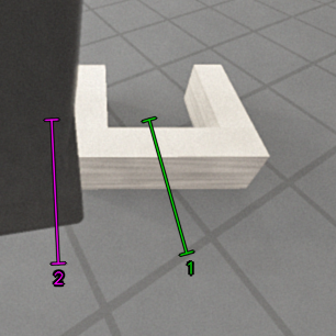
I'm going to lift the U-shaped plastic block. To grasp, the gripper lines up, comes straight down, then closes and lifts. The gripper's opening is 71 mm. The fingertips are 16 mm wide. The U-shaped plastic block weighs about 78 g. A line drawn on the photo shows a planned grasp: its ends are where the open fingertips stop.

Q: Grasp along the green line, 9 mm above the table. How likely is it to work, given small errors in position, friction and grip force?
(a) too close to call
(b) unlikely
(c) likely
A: c
